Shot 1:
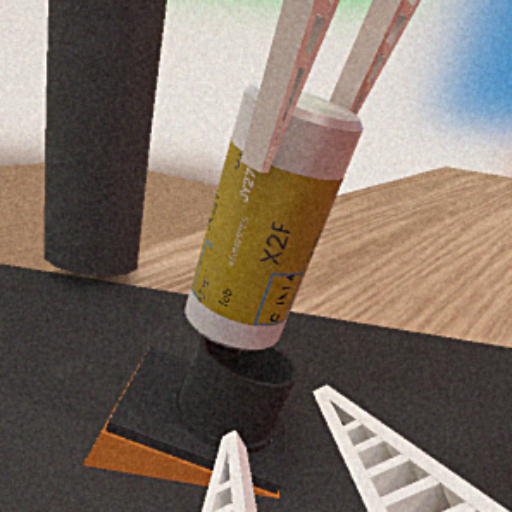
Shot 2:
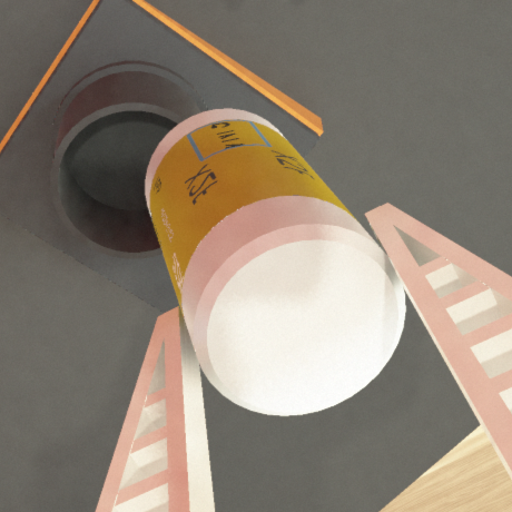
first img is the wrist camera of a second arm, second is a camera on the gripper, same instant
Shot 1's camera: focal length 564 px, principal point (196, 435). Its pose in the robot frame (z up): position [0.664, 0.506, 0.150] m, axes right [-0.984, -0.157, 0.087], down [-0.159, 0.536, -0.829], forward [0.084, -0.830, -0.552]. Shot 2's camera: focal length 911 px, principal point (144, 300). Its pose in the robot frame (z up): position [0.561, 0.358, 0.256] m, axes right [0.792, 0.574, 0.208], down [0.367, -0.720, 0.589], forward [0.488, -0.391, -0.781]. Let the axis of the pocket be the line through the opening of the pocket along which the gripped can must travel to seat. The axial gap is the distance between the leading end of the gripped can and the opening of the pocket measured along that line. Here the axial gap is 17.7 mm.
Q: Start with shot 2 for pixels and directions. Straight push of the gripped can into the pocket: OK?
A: No. Swing the gripped can's back end 6° left, pivoting on its leading end. Shift the gripped can 21.9 mm left and 4.9 mm away from the camera. Then push it straight in.
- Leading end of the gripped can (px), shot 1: (231, 325)
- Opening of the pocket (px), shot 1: (249, 356)
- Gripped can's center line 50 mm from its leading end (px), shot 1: (275, 194)
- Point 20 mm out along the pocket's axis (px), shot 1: (267, 314)
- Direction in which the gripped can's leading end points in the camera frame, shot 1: [-0.25, 0.73, 0.63]
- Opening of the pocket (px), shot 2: (133, 184)
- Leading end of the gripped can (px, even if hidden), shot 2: (219, 181)
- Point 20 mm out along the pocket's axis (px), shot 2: (134, 214)
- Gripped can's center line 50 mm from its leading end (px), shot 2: (266, 264)
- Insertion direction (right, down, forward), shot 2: [-0.02, -0.49, 0.87]
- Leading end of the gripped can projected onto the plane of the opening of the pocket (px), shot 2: (213, 156)
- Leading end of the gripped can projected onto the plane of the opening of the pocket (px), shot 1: (216, 364)
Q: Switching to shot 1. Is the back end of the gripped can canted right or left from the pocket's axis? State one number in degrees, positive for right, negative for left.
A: -3
